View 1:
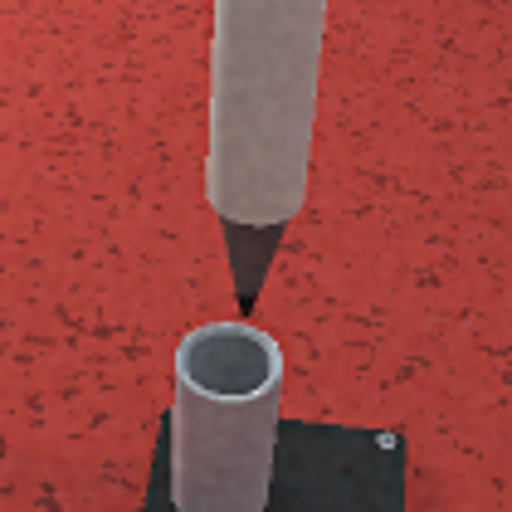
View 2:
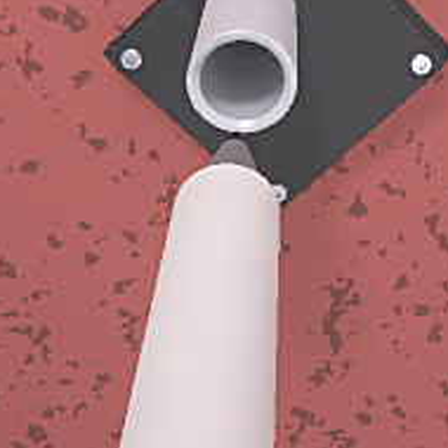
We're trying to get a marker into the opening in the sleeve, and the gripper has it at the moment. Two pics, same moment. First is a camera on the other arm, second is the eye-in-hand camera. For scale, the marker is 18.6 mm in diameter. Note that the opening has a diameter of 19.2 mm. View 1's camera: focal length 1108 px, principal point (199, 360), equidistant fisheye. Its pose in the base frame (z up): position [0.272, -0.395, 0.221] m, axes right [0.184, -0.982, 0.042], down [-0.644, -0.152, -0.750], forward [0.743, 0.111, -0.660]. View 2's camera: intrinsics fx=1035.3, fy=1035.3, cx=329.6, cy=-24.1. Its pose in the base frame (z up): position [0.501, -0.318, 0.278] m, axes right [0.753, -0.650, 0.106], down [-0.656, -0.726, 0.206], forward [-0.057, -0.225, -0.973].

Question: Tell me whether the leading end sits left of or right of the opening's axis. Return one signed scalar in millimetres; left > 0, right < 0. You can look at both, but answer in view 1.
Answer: -2.7
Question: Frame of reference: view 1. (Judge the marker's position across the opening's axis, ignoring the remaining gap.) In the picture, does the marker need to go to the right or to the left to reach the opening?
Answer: It needs to go to the left.
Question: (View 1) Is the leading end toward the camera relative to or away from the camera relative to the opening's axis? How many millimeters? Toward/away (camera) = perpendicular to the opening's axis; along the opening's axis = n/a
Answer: toward, 3.4 mm
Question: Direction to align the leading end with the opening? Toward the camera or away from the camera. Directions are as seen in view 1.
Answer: away
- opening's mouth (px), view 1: (229, 360)
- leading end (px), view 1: (245, 314)
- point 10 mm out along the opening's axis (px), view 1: (231, 328)
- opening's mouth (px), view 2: (241, 82)
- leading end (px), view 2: (236, 134)
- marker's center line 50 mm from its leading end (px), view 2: (220, 266)
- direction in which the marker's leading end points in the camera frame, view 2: [-0.03, -0.27, 0.96]
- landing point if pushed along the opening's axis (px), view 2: (240, 100)
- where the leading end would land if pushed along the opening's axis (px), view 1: (241, 372)
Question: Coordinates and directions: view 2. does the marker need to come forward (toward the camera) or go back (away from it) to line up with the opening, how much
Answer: forward, 4.3 mm
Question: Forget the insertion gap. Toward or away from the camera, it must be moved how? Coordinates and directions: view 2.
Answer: Toward the camera
